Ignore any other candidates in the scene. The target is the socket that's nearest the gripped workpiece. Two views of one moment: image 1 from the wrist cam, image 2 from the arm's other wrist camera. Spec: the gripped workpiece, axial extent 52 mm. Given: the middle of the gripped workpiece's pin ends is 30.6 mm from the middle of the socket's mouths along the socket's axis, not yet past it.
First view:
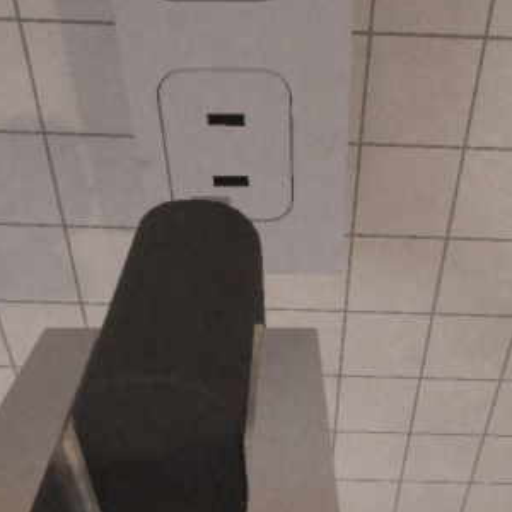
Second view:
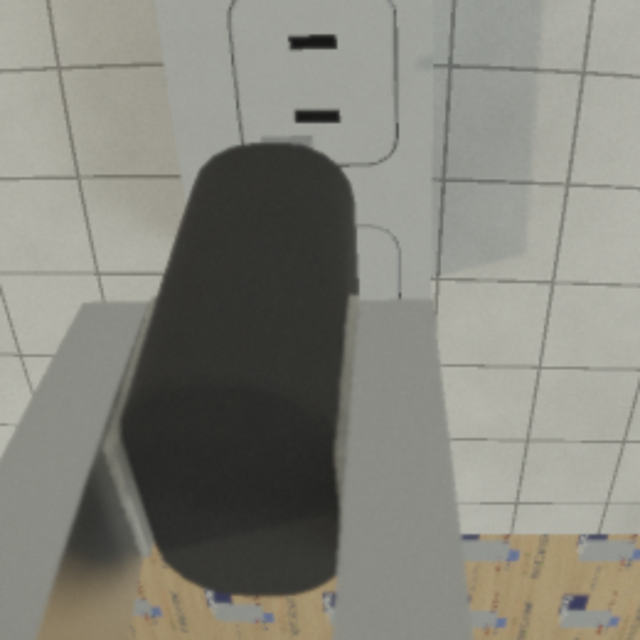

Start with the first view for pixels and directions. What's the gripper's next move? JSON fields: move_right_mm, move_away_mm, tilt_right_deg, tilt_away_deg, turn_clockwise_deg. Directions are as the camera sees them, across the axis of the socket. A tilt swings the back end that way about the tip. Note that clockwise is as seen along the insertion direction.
{"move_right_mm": -0.3, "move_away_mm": -0.1, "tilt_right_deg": 0, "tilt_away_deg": 0, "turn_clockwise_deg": 0}
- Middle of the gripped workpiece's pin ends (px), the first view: [214, 234]
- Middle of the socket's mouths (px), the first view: [228, 151]
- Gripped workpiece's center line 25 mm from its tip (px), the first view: [195, 328]
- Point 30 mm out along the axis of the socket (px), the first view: [213, 231]
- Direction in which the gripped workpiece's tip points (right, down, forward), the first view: [0.01, -0.67, 0.74]
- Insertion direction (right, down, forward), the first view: [0.00, -0.67, 0.74]
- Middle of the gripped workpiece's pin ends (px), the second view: [291, 183]
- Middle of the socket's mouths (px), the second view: [314, 80]
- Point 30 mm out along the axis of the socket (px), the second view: [294, 182]
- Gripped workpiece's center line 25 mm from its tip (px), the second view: [269, 309]
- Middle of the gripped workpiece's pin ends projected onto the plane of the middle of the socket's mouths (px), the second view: [313, 79]
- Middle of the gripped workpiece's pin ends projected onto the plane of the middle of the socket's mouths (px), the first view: [230, 152]
